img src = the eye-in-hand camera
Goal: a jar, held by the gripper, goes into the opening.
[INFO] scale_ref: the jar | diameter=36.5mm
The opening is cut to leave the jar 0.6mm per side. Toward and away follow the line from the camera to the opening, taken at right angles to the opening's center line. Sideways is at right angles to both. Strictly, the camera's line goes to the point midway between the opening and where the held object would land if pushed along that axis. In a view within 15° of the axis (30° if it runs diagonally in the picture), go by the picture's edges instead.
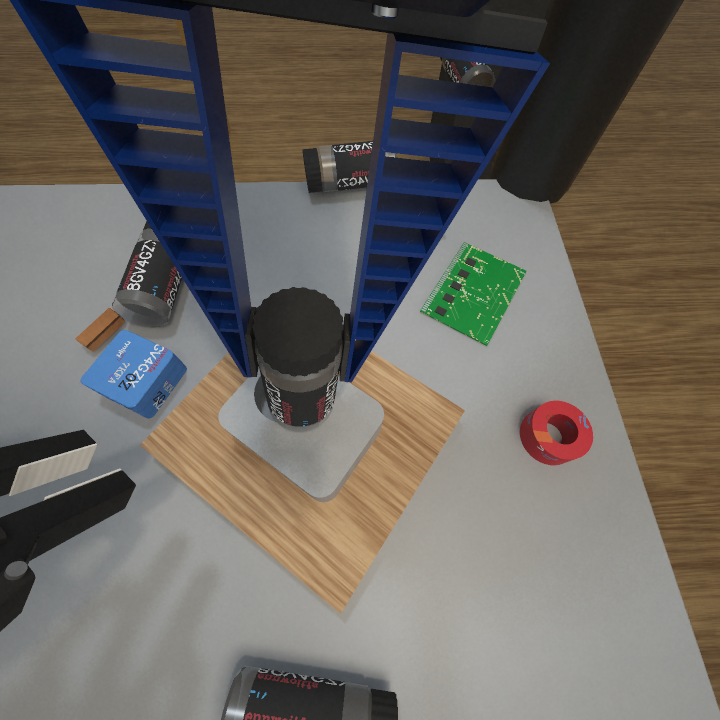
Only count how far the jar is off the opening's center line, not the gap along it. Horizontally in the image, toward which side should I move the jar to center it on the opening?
The left.
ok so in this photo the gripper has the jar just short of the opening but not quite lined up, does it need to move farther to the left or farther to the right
farther to the left
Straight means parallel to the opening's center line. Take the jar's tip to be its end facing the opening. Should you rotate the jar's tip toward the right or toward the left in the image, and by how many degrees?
Toward the right, 7°
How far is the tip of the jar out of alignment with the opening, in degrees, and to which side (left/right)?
7 degrees, left
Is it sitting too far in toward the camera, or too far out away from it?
Too far in toward the camera
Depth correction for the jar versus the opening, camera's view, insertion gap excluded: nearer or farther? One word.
farther
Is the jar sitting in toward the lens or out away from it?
in
